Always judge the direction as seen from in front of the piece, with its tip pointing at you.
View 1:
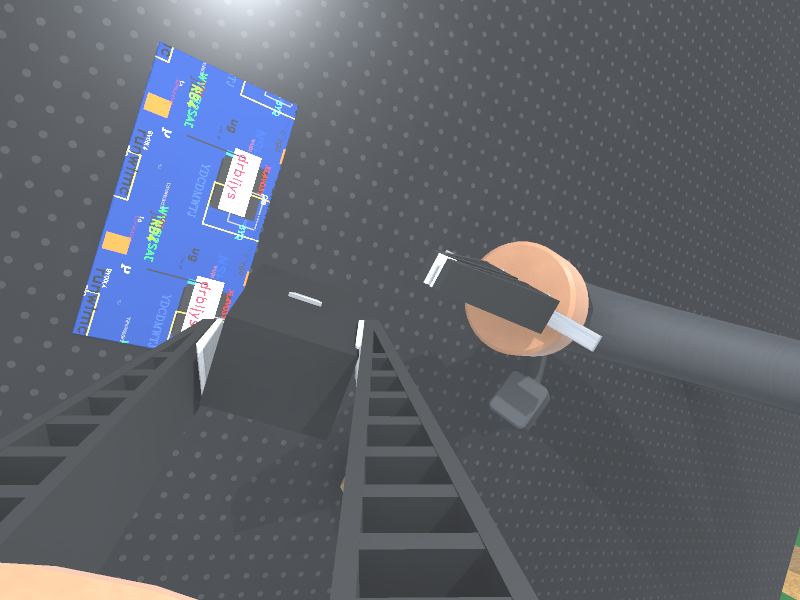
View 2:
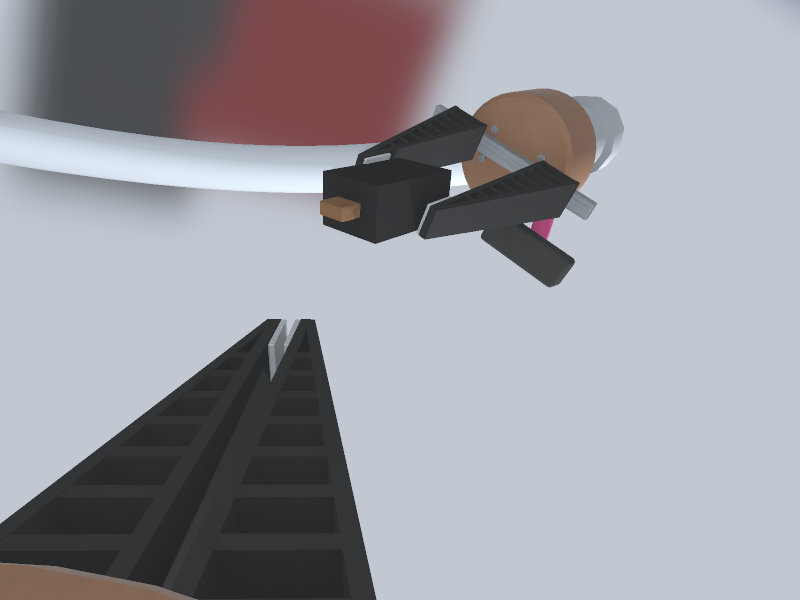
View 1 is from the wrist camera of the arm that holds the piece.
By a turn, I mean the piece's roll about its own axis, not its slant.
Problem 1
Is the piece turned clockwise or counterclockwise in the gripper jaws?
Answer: counterclockwise
